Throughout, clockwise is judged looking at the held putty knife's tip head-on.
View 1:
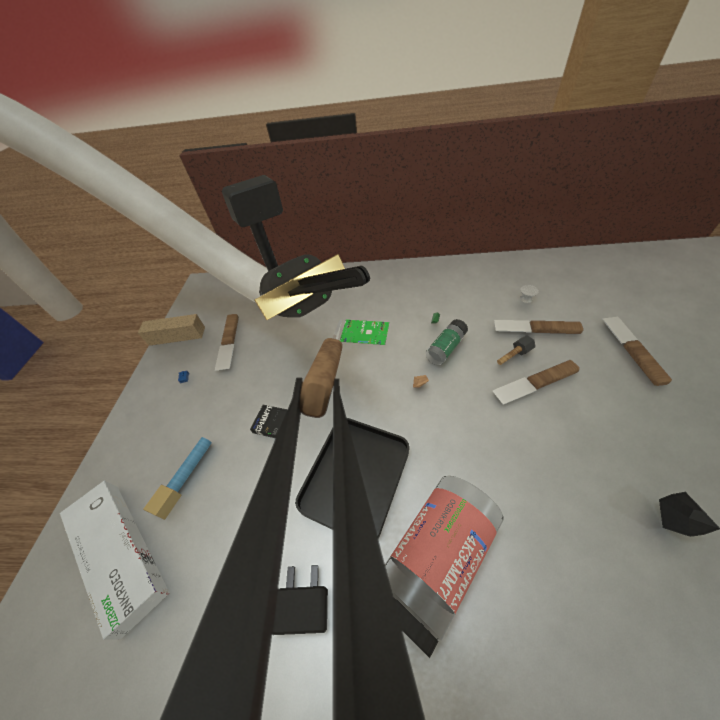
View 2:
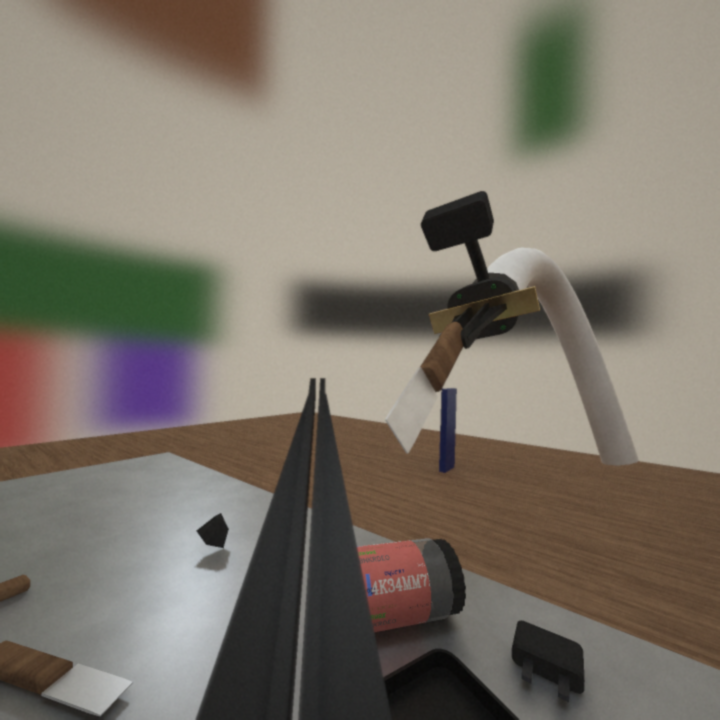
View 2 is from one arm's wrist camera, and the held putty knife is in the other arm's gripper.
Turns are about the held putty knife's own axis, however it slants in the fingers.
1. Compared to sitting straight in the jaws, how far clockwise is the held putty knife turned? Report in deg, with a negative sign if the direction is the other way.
-9
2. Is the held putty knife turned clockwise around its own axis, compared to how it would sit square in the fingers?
no
